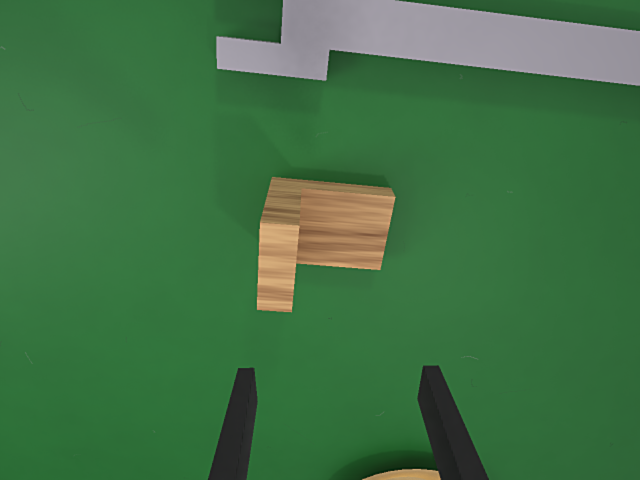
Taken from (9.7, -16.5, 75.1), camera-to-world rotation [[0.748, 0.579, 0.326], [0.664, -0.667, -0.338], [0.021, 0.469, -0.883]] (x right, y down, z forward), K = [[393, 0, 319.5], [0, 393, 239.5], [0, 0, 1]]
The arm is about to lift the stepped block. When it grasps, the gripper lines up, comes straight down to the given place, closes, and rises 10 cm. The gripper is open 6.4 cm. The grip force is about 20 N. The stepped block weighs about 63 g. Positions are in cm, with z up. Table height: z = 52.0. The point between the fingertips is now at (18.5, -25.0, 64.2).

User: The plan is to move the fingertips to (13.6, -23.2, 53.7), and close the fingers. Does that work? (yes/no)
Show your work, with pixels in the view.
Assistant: Open fingertips: (228, 182) and (340, 182)
Their height above the table: 1.7 cm
Way in: clear.
The fingers overlap it by 4.8 cm from their tips.
Width at the pads: 1.8 cm
Once gripped, the pads press on it head-on.
Weight: about 63 g
Center of mass: (307, 233), 2.9 cm horizontally from the middle of where it's gripped
The pads can hold that.
Answer: yes
